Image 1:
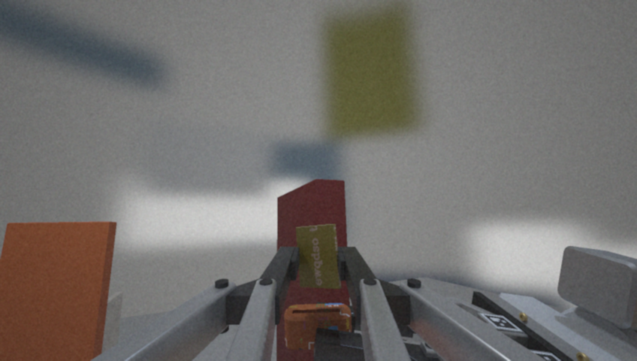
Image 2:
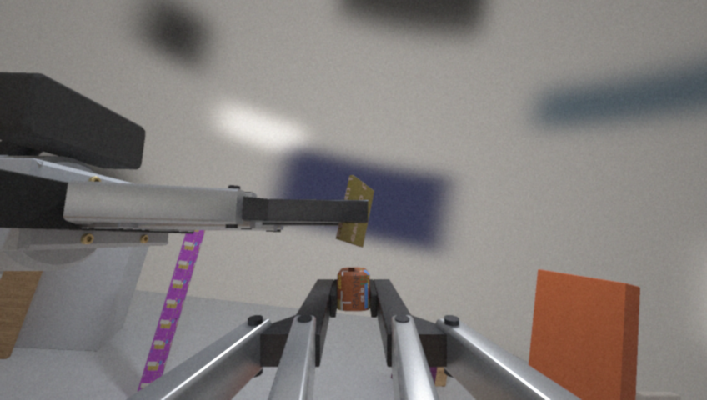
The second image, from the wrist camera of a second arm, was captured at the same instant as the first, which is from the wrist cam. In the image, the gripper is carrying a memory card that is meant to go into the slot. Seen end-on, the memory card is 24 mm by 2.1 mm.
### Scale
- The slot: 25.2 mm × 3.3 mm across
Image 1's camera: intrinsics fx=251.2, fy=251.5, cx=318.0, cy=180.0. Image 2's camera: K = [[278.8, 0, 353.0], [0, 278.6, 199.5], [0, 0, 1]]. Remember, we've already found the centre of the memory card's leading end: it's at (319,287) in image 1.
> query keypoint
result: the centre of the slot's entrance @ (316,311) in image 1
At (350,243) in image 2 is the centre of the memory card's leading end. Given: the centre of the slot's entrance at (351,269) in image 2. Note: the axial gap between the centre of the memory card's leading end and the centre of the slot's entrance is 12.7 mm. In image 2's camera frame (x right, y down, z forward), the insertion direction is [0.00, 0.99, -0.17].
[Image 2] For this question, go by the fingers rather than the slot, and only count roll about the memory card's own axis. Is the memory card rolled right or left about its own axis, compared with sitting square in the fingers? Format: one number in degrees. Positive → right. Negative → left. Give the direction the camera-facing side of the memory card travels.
-31
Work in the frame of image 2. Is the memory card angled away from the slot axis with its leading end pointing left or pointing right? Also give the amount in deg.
12° left
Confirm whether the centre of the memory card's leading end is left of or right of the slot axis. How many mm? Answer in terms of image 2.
0.6 mm left
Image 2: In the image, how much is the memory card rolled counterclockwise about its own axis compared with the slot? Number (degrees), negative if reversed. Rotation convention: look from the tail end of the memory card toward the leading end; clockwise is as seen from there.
-30
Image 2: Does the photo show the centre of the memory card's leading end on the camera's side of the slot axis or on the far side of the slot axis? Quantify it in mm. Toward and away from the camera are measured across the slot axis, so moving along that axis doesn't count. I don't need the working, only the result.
2.3 mm to the camera's side
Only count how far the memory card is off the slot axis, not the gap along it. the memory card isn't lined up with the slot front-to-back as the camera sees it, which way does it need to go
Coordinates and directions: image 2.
back, away from the camera
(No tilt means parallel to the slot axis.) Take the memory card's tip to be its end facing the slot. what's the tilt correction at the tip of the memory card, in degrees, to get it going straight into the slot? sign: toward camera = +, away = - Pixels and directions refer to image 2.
-3°
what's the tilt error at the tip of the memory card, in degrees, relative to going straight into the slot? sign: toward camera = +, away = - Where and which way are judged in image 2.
+3°
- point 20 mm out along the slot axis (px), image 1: (315,273)
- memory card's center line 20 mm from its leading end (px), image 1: (316,248)
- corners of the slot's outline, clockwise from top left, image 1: (292,310), (339,308), (340,311), (292,313)
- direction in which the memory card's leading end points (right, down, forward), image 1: [0.09, 0.98, -0.18]
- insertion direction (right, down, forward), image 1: [0.03, 1.00, 0.03]
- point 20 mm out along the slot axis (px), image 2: (351,229)
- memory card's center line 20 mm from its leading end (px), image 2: (358,205)
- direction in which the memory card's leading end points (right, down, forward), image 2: [-0.20, 0.95, -0.22]
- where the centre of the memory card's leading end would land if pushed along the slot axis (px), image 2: (350,269)
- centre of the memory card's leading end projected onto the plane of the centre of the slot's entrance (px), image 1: (320,311)
